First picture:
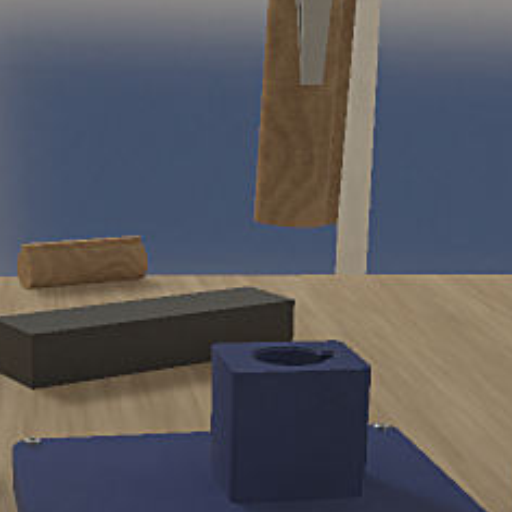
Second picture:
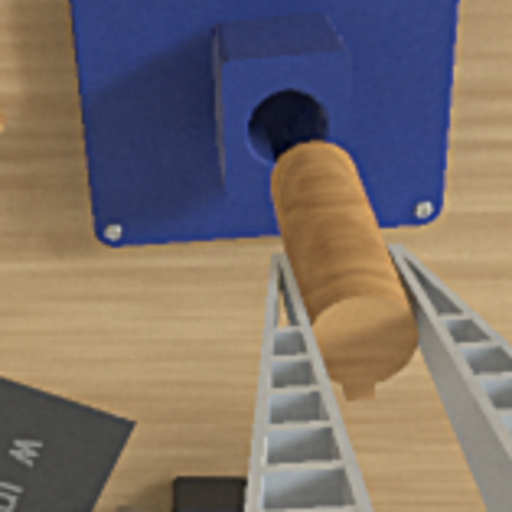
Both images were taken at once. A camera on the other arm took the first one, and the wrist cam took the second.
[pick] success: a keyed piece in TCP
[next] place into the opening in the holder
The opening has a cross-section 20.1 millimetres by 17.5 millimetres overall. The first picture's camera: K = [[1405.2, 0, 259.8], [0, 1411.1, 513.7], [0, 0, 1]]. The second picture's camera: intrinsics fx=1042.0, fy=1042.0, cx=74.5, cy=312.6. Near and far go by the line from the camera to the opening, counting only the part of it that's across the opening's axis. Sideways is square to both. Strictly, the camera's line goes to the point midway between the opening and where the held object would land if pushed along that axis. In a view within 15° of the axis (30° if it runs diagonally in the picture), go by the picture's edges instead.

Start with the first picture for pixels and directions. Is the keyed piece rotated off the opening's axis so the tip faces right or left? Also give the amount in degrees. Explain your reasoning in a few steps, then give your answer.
Tip at (289, 221)
30 mm back along its center line: (299, 87)
If it were straight, that would be at (294, 86)
The difference has a component of 5.2 px right
At about 4.42 px/mm, that's 5.2 / 4.42 = 1.2 mm
Its rear end leans asin(1.2 / 30) = 2° that way, so its tip points left
So: left, 2°
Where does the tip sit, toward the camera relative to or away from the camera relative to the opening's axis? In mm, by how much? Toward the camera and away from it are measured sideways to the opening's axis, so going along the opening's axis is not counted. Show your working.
The first picture: tip at (289, 221), opening at (289, 355)
The second picture: tip at (312, 181), opening at (286, 129)
Let g be the gap along the axis, d the offset away from the first picture's camera, and s the offset to the right in the first picture
s ≈ -1.2 mm
In the first picture it looks 31.1 mm out along the axis: 0.97 g + 0.24 d = 31.1
In the second picture it looks 1.5 mm across the axis (right is positive): 0.85 d - 0.53 s = 1.5
Solving: g = 31.8 mm, d = 1.0 mm
So: away, 1.0 mm
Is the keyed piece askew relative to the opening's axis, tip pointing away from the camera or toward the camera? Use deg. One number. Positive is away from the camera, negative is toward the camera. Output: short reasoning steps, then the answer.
If it were straight, the keyed piece would be seen about 81° from end-on
It's seen about 81° from end-on
Its rear end leans 81 - 81 = 0°
So: 0
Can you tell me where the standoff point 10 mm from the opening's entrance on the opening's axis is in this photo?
(291, 314)
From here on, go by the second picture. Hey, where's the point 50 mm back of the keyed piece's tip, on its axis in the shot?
(354, 318)
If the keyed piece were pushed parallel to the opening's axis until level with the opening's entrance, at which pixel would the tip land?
(292, 124)
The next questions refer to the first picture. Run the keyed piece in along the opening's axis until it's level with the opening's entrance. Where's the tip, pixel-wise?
(285, 354)
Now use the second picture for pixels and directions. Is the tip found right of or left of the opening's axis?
right
